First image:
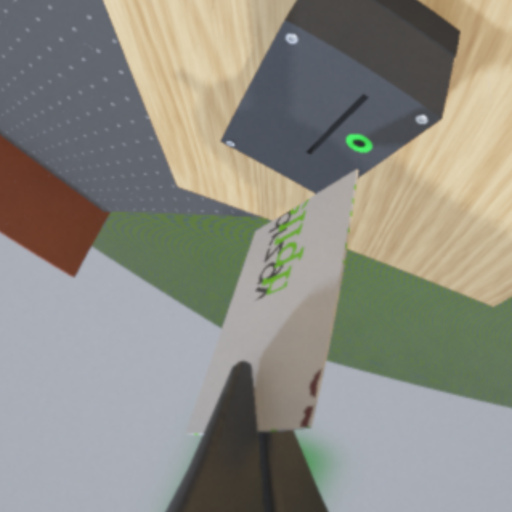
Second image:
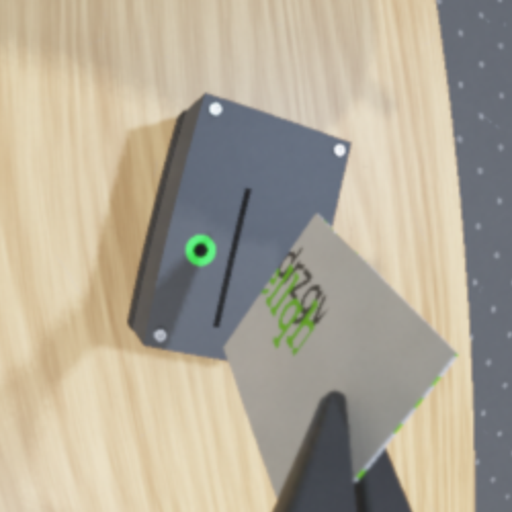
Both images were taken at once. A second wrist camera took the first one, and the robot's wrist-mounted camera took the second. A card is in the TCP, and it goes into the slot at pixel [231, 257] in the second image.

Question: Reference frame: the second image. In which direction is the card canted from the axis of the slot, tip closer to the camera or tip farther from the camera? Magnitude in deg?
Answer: 1° farther

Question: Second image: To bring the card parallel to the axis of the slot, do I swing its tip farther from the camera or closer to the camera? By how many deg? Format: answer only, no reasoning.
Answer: 1° closer

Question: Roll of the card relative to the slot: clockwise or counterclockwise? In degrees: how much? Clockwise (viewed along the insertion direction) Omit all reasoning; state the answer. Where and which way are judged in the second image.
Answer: 15° clockwise

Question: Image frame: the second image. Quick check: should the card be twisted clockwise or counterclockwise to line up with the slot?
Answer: counterclockwise

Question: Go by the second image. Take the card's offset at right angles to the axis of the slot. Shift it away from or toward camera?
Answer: Toward

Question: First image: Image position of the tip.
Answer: (302, 203)

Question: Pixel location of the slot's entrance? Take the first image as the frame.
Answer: (333, 127)

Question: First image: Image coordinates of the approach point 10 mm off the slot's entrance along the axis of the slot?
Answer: (326, 145)

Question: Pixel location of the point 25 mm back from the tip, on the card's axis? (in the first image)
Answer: (288, 256)

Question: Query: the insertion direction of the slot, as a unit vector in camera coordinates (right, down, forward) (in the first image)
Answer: [0.40, -0.87, 0.28]

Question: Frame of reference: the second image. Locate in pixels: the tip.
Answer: (269, 282)

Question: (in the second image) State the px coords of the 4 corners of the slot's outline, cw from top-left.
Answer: (245, 187), (251, 189), (219, 328), (212, 326)

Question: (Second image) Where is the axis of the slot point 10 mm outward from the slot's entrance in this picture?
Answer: (239, 259)

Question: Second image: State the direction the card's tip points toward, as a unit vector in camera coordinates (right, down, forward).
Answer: [-0.32, -0.36, 0.88]

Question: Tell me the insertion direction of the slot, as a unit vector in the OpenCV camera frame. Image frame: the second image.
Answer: [-0.43, -0.05, 0.90]

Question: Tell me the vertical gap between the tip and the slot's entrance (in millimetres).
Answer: 41.8

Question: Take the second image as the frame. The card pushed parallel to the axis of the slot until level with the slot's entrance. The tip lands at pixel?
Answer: (232, 272)

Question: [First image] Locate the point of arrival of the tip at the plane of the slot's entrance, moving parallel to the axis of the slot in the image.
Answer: (336, 119)

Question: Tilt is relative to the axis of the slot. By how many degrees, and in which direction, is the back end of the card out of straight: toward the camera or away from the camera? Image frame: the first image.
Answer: 19°, toward the camera
